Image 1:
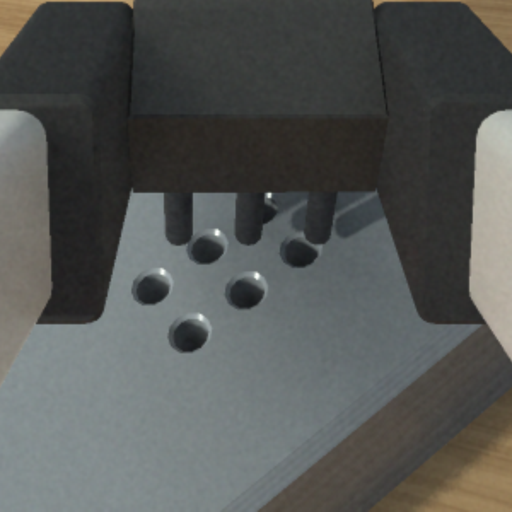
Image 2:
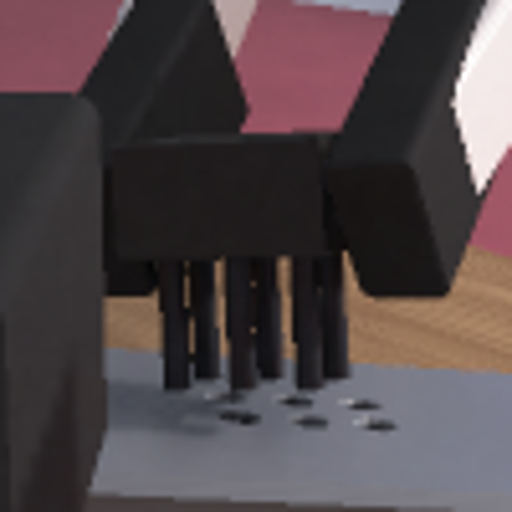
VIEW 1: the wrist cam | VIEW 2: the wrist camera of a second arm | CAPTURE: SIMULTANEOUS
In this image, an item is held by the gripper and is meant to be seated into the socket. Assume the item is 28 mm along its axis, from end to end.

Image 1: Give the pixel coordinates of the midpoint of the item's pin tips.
[247, 204]
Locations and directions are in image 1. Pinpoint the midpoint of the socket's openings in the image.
[226, 268]
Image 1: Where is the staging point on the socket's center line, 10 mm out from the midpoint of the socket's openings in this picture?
[208, 219]
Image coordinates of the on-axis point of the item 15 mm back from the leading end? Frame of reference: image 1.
[251, 127]
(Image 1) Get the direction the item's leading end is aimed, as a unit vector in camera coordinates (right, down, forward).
[-0.02, 0.68, 0.73]
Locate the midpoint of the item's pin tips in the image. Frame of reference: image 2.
[257, 383]
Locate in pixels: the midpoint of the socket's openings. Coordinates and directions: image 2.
[300, 410]
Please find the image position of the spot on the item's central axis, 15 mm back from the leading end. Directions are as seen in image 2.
[250, 251]
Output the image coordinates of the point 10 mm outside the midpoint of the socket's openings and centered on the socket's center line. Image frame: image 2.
[311, 326]
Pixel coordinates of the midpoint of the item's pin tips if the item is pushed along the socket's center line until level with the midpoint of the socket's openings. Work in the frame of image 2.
[253, 415]
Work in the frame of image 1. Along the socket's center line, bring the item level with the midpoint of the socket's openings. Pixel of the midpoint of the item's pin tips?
[252, 222]
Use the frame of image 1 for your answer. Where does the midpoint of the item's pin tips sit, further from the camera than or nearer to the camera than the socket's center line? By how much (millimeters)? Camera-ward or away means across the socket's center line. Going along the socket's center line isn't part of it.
5 mm further
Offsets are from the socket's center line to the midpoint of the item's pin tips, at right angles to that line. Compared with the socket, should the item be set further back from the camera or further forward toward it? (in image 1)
Further forward
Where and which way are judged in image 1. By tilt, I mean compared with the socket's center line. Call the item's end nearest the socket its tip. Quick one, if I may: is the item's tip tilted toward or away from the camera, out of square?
Away
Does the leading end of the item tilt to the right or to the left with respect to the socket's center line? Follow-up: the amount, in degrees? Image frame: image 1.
11° left
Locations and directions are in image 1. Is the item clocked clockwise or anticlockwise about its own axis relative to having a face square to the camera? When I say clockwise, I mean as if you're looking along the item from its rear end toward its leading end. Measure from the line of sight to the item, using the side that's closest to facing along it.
anticlockwise
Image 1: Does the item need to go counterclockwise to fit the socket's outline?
Yes
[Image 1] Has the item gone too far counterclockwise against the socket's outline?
No
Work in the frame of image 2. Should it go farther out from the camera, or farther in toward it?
Farther out from the camera, 4 mm.
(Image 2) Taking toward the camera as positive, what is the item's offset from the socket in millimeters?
4 mm
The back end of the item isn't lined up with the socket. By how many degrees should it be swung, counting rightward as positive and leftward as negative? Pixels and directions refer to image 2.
+10°
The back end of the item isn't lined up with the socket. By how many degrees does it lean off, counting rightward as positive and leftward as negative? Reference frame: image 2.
-10°
